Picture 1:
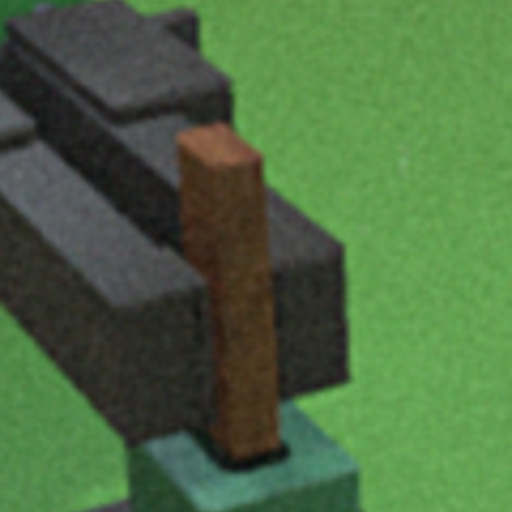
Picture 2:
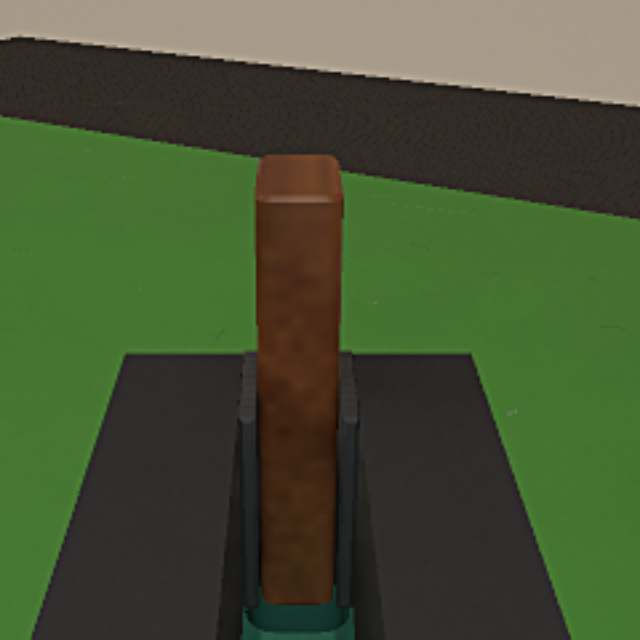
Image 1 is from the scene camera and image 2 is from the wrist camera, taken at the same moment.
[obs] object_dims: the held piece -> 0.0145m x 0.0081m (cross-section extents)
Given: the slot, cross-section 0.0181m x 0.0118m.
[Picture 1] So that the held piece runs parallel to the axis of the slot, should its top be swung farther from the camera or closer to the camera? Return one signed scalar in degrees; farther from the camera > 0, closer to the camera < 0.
0
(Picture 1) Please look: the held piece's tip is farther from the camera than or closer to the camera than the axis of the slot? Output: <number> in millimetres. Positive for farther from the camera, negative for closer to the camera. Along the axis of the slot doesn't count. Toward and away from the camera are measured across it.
-0.4
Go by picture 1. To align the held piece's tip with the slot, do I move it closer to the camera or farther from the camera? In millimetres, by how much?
Farther, 0.4 mm
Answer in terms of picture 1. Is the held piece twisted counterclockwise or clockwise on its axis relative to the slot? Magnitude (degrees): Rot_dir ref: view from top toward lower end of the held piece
0 deg
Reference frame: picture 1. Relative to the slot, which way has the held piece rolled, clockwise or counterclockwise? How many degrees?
0 deg
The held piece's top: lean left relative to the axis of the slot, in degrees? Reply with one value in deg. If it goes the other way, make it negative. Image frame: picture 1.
0
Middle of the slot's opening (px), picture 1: (238, 441)
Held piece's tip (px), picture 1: (238, 433)
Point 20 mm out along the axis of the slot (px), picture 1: (230, 323)
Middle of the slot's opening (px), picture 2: (297, 579)
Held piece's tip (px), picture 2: (297, 566)
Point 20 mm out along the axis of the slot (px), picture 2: (297, 436)
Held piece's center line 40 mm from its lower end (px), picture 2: (298, 245)
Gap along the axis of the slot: 1.7 mm
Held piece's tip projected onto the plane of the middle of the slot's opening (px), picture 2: (297, 577)
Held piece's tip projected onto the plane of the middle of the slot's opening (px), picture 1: (239, 442)
